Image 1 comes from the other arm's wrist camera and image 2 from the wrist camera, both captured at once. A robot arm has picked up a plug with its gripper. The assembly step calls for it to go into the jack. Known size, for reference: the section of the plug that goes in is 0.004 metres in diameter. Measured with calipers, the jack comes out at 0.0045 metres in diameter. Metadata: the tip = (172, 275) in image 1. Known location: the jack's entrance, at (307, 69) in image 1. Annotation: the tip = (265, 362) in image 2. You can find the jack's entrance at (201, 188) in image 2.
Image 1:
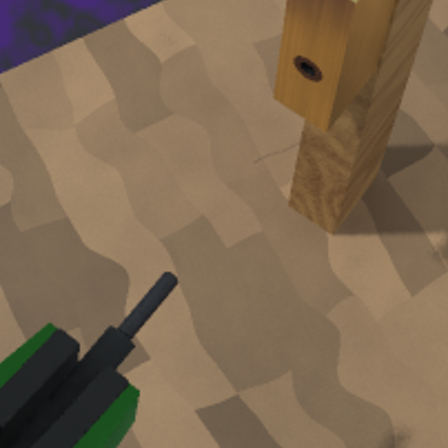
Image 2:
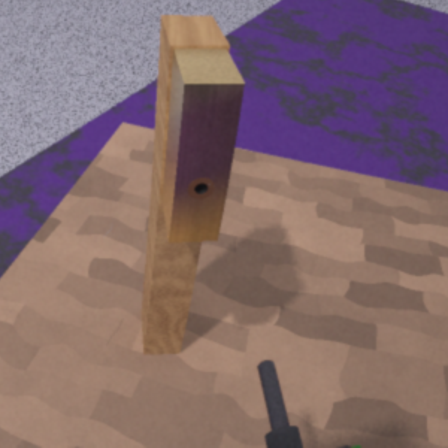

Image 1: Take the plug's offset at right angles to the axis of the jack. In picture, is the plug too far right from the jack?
Yes
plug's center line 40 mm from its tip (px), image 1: (57, 412)
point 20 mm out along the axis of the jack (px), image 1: (259, 127)
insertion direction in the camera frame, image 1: [0.60, -0.65, 0.46]
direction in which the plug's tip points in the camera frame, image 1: [0.60, -0.65, 0.46]
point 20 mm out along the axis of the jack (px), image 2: (212, 234)
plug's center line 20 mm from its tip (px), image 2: (283, 441)
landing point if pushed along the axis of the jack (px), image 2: (219, 192)
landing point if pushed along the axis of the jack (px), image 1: (327, 86)
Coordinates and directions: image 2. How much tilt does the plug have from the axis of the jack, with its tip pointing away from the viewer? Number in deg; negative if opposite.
0
